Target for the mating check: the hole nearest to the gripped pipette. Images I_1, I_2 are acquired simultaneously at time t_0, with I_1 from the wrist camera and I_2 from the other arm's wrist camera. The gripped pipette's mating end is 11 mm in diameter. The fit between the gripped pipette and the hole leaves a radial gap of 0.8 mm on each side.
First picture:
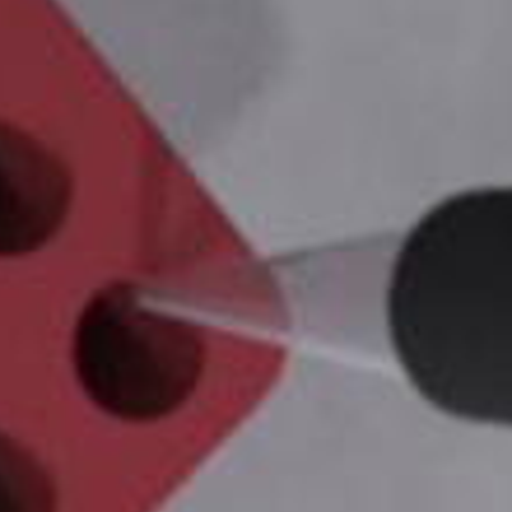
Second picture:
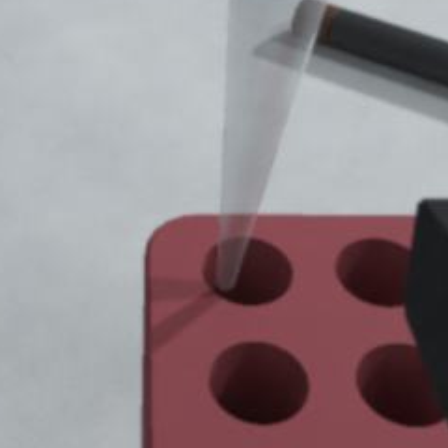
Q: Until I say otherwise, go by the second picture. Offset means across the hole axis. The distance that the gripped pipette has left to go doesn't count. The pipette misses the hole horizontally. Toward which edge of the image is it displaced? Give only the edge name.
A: left

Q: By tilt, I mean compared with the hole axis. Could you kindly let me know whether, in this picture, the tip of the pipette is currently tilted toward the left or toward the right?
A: The tip is tilted toward the left.

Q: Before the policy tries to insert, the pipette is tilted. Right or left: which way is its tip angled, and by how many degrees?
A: Left, 3 degrees

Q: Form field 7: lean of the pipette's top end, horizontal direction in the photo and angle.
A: Right, 3°

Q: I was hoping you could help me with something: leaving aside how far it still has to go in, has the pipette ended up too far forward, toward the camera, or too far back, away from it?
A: forward

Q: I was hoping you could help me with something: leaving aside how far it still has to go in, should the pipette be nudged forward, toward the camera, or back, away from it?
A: back
